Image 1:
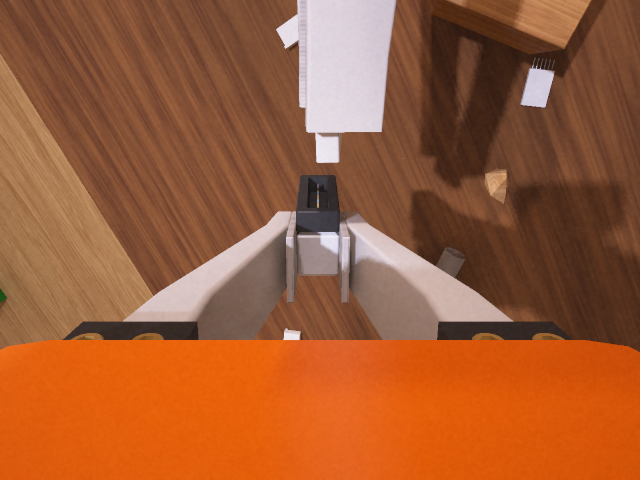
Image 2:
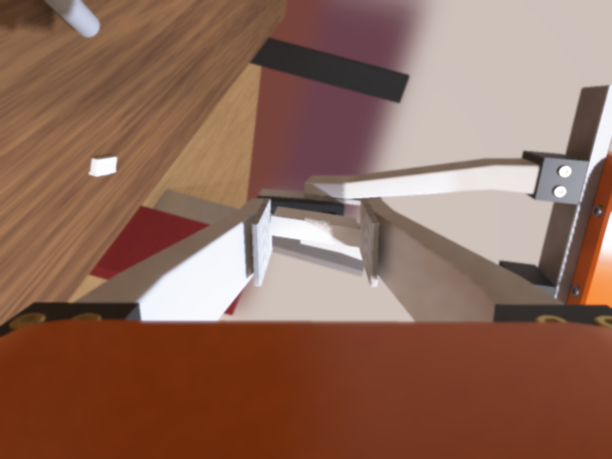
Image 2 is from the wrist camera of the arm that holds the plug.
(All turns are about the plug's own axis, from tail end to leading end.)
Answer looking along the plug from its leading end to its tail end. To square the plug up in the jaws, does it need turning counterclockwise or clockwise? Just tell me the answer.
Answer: clockwise

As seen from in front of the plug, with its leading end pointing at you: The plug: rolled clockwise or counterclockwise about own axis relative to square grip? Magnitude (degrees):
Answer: 9° counterclockwise

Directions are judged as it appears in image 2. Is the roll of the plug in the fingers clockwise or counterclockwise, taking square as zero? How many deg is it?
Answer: 9° clockwise
